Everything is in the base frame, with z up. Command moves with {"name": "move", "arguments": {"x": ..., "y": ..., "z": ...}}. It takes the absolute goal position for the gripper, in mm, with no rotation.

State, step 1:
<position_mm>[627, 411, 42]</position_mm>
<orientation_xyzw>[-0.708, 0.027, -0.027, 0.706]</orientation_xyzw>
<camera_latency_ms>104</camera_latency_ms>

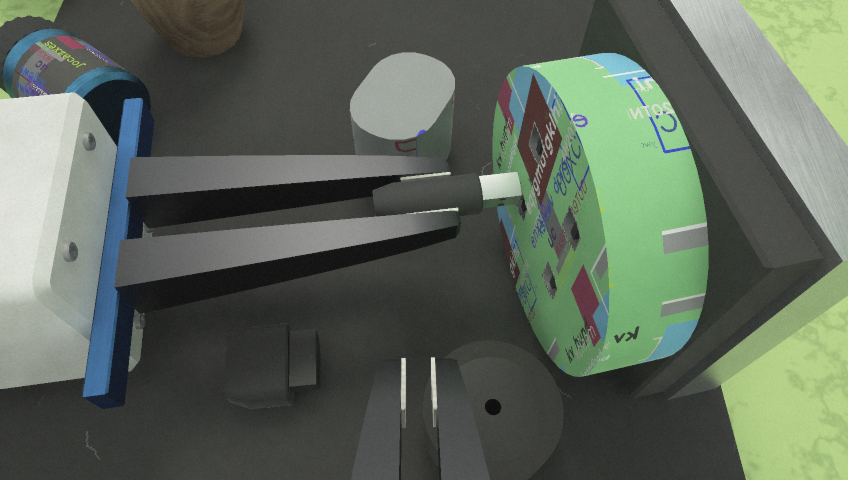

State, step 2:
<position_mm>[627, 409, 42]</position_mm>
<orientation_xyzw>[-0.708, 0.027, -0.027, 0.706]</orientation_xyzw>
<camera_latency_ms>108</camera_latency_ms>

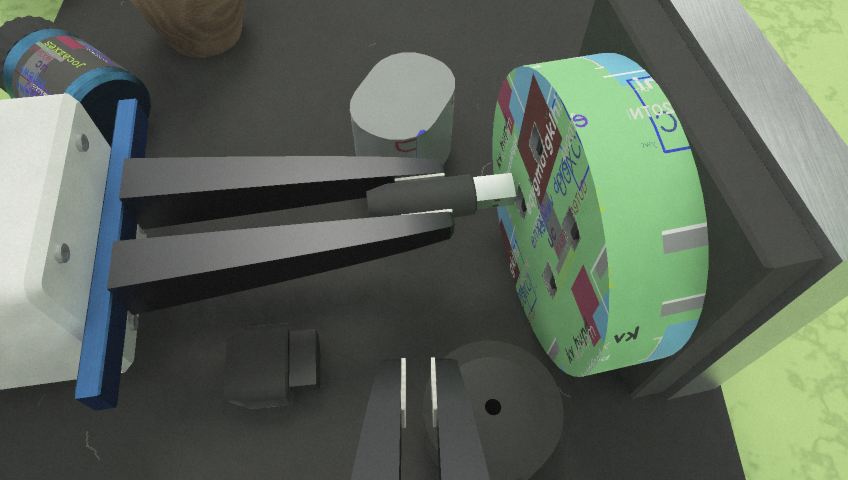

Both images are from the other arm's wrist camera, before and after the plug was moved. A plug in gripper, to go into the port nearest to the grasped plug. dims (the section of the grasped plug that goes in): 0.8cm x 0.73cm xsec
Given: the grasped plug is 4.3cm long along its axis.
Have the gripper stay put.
{"name": "move", "arguments": {"x": 627, "y": 409, "z": 42}}
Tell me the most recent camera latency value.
108 ms
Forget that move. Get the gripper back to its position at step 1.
{"name": "move", "arguments": {"x": 627, "y": 411, "z": 42}}
